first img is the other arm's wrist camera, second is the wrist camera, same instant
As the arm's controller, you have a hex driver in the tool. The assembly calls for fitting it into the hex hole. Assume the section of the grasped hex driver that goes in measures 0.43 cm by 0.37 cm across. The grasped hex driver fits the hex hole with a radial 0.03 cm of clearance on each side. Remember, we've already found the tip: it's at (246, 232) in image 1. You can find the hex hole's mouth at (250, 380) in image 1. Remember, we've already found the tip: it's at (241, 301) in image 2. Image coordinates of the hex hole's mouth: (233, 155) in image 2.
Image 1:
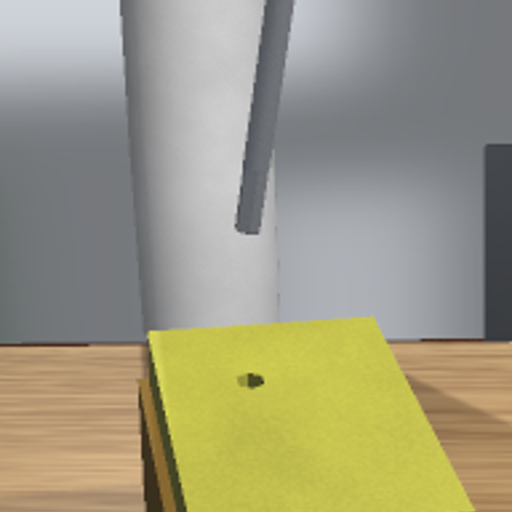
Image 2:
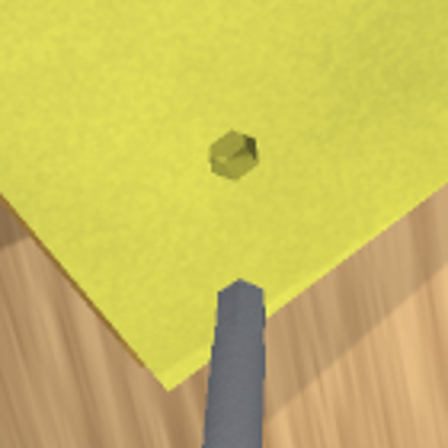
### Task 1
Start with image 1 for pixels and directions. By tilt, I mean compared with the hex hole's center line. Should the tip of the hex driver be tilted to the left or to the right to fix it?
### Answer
The tip should be tilted to the right.
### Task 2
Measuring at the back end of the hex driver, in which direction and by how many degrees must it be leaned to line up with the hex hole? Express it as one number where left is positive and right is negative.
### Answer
+7°
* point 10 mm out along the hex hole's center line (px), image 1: (251, 329)
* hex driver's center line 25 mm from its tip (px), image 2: (232, 435)
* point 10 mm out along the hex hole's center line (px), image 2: (260, 195)
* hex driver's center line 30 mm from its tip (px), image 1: (275, 33)
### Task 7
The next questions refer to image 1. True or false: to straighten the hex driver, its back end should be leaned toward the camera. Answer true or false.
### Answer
true
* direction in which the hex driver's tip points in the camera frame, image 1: [-0.18, 0.89, 0.41]
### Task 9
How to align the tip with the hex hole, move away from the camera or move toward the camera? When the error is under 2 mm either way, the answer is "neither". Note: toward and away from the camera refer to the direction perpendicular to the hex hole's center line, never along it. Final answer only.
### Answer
toward
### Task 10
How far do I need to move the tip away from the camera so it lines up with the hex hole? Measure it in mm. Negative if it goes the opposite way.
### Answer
-5.9
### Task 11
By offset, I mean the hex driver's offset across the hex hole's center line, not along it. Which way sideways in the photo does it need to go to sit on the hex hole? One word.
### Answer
right
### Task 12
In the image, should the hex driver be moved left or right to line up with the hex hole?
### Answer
Right
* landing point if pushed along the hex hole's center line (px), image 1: (244, 361)
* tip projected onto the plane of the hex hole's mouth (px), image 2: (179, 195)
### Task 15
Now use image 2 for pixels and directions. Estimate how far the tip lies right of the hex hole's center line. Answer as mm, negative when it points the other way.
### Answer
-4.9
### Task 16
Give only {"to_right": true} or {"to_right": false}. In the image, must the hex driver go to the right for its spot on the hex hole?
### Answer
{"to_right": true}
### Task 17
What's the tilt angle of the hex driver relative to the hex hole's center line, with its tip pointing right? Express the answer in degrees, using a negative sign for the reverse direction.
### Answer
15
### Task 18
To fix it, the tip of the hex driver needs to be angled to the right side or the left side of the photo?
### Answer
It needs to be angled to the left side.
